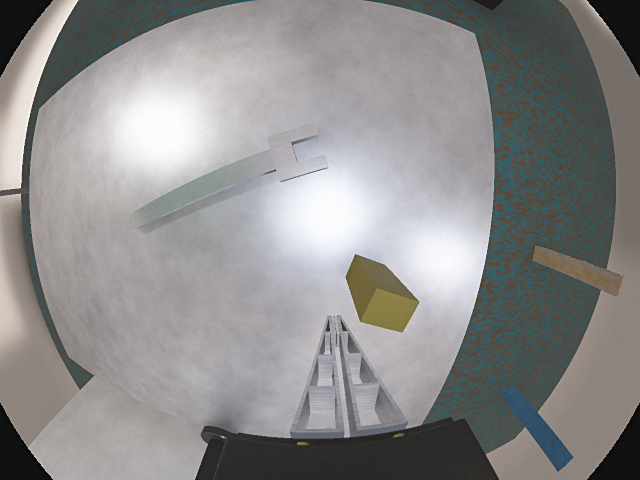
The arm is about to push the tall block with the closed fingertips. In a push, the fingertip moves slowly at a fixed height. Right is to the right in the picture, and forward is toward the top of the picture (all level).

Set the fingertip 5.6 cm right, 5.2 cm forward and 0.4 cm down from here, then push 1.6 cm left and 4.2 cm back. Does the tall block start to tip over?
Yes

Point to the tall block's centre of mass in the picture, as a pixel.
[375, 287]
